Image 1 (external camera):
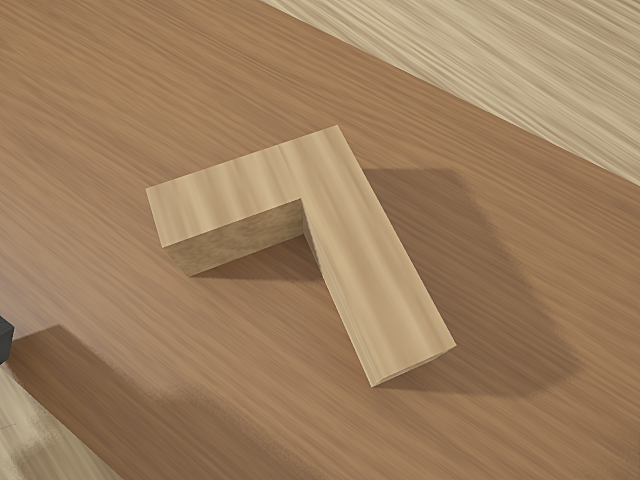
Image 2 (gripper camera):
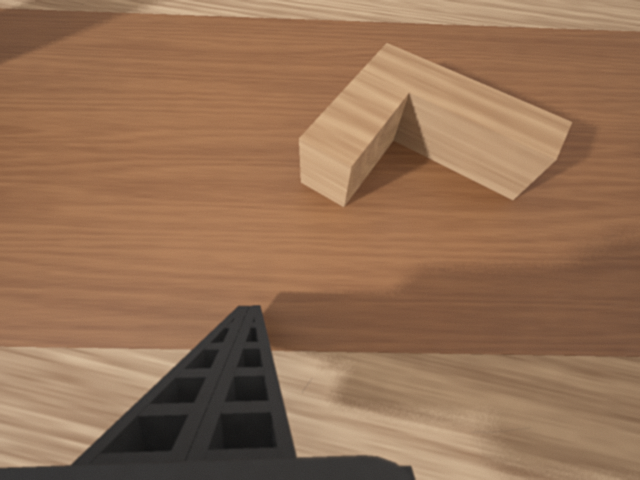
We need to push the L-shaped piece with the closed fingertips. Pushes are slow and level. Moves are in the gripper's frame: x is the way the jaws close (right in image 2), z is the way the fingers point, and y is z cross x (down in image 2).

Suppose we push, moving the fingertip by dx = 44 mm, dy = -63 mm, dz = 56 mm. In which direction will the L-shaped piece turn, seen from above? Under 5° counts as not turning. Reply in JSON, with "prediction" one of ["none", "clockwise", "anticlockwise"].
{"prediction": "clockwise"}
